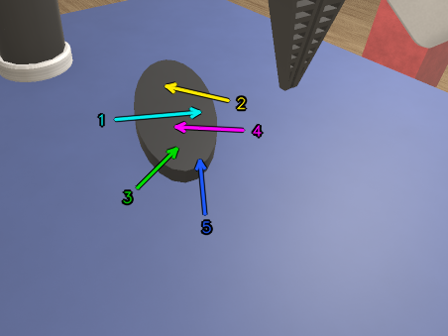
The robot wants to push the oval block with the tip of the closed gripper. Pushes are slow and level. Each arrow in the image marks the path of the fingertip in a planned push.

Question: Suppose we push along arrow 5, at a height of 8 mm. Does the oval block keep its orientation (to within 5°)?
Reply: Yes
